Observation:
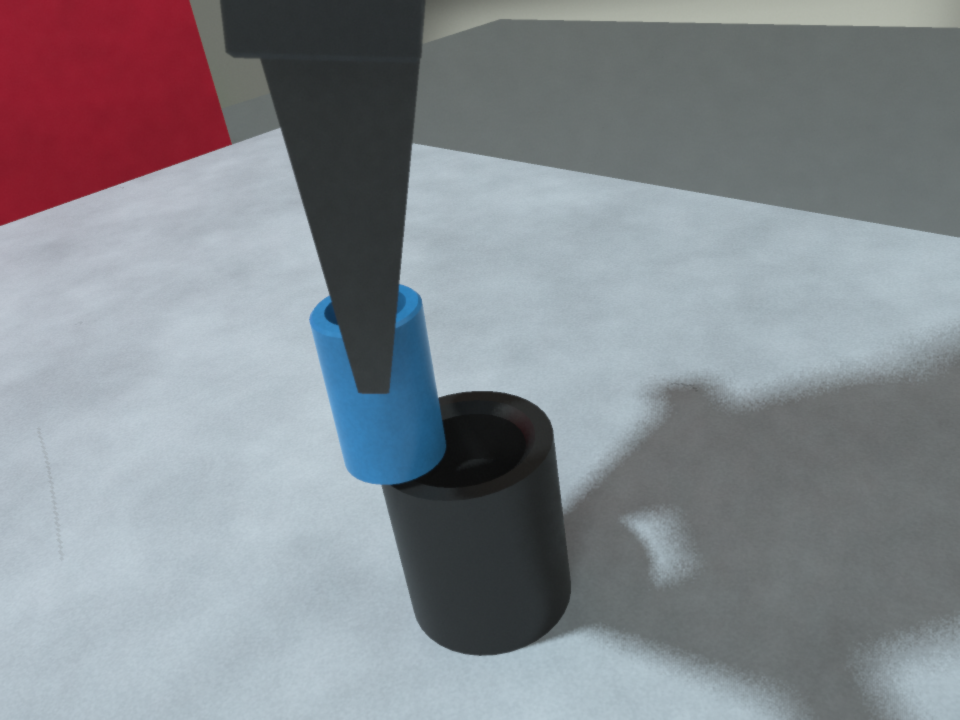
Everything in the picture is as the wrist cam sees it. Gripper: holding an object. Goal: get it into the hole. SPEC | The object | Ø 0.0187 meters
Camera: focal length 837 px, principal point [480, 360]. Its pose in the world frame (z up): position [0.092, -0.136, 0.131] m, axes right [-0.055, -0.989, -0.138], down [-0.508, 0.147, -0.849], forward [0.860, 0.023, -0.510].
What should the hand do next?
Shift the object 13 mm right. Then guide it straight in.

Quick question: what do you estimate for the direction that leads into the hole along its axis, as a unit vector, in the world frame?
[0.00, 0.00, -1.00]

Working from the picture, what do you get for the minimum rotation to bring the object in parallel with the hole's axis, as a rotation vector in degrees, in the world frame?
[-2, 1, 0]

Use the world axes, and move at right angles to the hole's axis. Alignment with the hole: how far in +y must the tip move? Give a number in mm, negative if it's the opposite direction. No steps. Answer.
-13

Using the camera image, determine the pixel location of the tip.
[395, 451]

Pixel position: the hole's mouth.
[463, 440]

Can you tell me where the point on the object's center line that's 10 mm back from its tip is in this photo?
[385, 406]

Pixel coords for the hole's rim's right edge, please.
[523, 427]

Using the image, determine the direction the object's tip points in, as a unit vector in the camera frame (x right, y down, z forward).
[0.11, 0.85, 0.52]

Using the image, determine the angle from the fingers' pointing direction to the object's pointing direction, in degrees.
8 deg

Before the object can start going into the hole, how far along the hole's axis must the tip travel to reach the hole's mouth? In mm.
2 mm

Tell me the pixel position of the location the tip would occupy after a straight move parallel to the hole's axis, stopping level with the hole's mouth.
[396, 458]

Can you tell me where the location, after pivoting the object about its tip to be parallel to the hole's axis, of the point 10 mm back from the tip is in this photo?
[384, 406]

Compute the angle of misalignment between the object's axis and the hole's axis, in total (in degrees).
2 deg
